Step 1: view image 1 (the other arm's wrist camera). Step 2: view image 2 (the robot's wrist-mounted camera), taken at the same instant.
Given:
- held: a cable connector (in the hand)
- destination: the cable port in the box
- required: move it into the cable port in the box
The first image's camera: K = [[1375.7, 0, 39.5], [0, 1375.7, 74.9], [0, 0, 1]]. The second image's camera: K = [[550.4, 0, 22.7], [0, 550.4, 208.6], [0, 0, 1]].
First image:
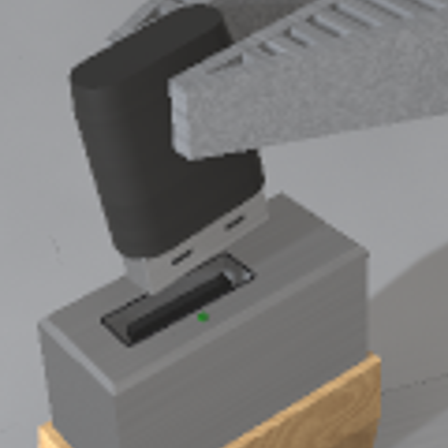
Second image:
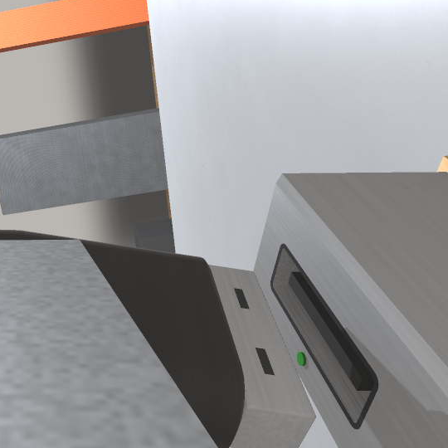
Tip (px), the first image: (199, 248)
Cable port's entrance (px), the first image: (179, 297)
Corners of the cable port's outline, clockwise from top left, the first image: (103, 320), (224, 254), (253, 276), (129, 344)
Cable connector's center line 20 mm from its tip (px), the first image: (175, 155)
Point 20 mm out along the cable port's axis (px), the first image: (171, 208)
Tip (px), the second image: (271, 352)
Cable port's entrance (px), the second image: (314, 324)
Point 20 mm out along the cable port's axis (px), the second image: (172, 325)
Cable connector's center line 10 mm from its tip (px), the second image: (196, 340)
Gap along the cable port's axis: 8.2 mm
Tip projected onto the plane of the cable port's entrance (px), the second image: (333, 352)
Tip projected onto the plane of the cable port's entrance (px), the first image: (202, 284)

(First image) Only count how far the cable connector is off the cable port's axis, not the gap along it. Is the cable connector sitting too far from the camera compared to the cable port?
Yes

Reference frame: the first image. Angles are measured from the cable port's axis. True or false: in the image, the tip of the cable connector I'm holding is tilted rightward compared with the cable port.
True

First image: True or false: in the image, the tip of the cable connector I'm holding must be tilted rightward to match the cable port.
False

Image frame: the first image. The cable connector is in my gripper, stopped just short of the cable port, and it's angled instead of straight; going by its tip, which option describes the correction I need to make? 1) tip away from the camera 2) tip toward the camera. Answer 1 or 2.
1

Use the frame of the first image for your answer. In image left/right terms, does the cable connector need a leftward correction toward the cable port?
Yes

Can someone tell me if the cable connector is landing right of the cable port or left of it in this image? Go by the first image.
It's landing right of it.
